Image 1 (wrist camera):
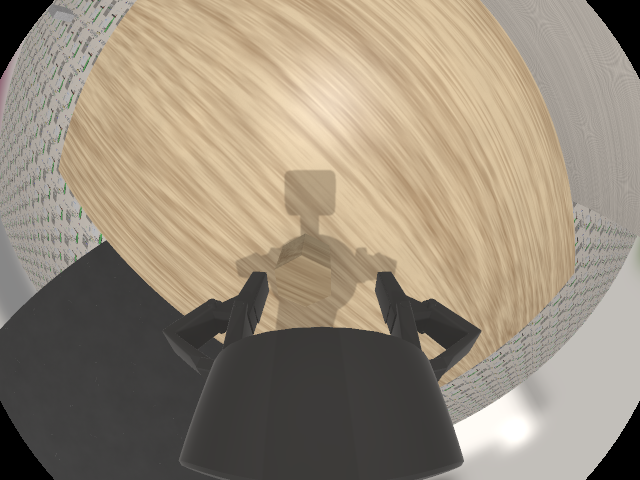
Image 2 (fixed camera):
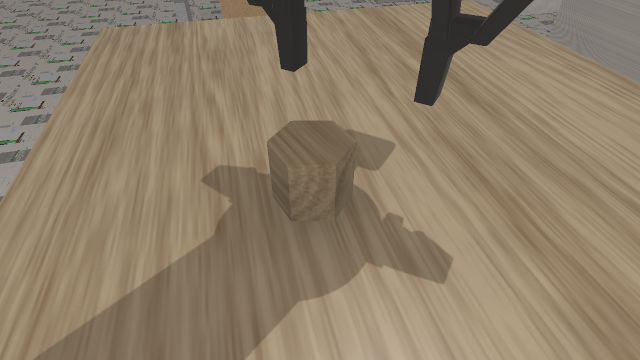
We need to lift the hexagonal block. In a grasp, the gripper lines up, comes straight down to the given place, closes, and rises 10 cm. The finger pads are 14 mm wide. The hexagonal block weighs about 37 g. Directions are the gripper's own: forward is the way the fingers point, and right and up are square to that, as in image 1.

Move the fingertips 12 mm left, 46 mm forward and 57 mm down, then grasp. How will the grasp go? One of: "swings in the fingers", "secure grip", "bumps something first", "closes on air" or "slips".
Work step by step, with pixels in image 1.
Open fingertips: [272, 302] and [344, 303]
Their height above the table: 24 mm
Way in: clear.
Between the pads: nothing. They close 4 mm to the side of it.
Answer: closes on air
